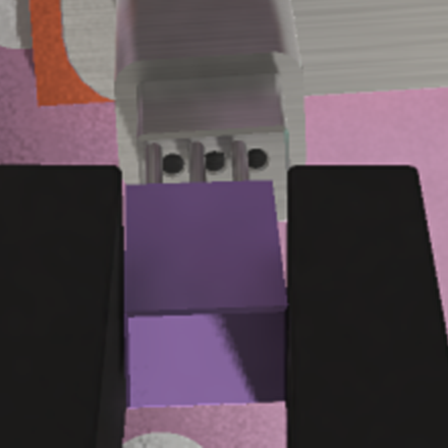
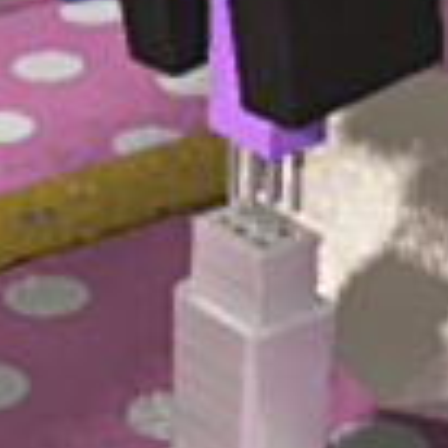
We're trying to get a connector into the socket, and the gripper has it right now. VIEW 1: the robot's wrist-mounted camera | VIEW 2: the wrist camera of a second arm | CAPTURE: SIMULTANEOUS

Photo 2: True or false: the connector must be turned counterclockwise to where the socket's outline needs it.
True
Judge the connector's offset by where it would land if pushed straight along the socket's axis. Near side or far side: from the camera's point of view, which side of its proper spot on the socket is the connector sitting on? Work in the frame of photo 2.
Far side
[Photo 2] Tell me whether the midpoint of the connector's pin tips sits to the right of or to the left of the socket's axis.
right
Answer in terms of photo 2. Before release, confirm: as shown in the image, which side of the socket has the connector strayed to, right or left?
Right
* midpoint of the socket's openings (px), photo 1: (215, 180)
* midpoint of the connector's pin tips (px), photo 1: (196, 167)
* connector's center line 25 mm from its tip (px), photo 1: (206, 354)
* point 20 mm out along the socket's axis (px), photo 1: (225, 324)
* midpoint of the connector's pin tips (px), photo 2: (264, 203)
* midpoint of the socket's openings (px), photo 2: (256, 225)
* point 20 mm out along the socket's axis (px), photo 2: (262, 63)
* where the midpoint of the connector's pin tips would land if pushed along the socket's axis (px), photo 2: (263, 214)
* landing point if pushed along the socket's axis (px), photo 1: (195, 158)
